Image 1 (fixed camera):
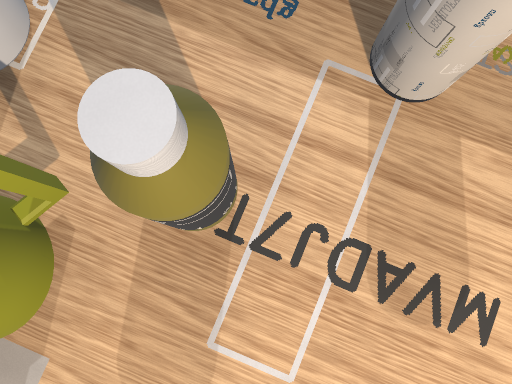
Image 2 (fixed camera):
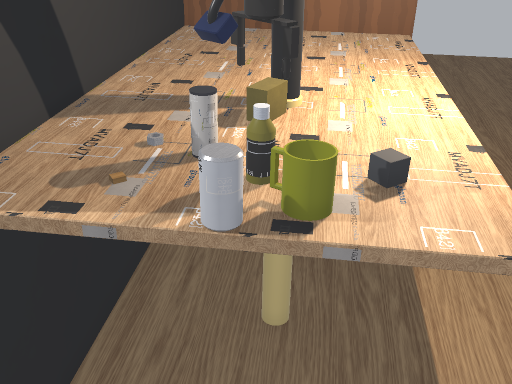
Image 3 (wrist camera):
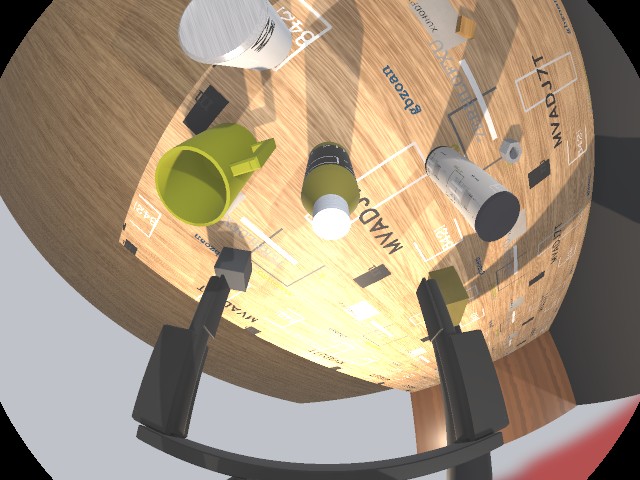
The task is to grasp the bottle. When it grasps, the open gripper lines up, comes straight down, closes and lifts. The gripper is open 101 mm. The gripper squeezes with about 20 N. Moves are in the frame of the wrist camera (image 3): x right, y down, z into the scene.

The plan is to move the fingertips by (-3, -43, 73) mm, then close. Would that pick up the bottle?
Yes.

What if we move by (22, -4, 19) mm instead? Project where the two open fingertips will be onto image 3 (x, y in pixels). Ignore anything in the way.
(274, 270) and (437, 270)

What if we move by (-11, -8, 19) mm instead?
(223, 263) and (389, 266)

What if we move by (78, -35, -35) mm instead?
(402, 204) and (556, 219)

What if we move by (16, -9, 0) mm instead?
(254, 265) and (444, 266)
